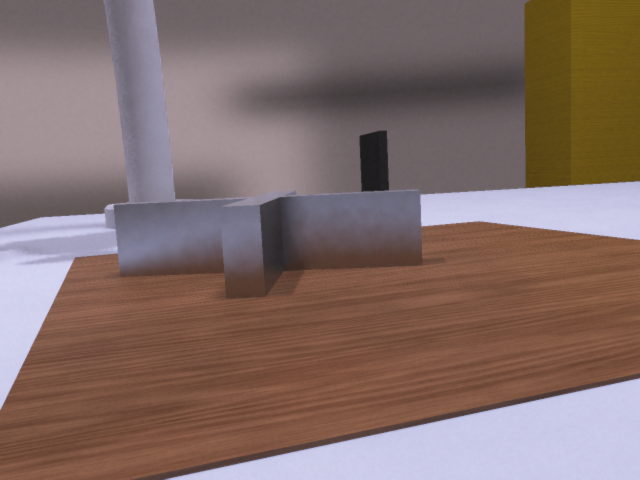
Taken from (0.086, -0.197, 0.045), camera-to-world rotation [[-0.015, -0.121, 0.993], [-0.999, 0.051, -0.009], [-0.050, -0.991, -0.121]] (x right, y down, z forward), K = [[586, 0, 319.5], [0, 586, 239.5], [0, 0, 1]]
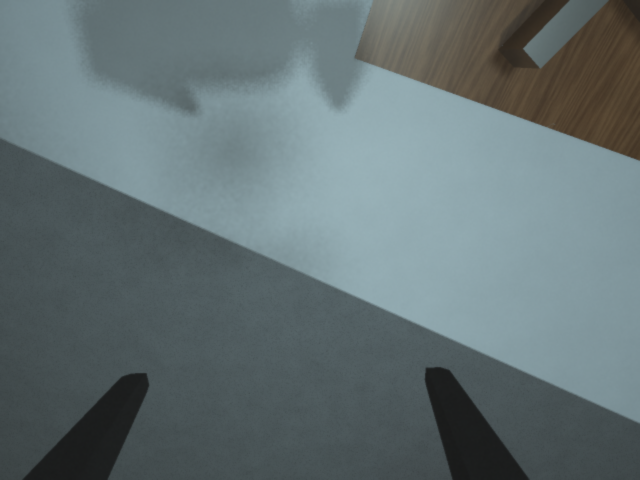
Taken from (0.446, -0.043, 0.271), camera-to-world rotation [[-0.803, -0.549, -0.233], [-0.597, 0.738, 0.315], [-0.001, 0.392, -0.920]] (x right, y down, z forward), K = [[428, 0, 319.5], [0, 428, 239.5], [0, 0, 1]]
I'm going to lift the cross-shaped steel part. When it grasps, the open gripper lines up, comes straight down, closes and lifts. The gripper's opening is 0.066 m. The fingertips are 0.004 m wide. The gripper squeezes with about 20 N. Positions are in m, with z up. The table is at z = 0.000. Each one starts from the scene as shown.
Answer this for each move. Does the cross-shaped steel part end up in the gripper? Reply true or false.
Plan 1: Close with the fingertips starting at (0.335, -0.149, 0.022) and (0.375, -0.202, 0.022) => true
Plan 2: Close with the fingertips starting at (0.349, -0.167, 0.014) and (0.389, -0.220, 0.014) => false
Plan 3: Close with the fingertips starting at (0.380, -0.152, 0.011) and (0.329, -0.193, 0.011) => true
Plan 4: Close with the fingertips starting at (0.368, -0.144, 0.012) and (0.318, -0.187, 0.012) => true
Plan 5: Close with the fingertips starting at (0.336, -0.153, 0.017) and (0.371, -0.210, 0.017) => true
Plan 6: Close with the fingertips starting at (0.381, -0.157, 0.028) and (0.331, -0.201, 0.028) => true
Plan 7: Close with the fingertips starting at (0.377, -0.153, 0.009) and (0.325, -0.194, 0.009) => true
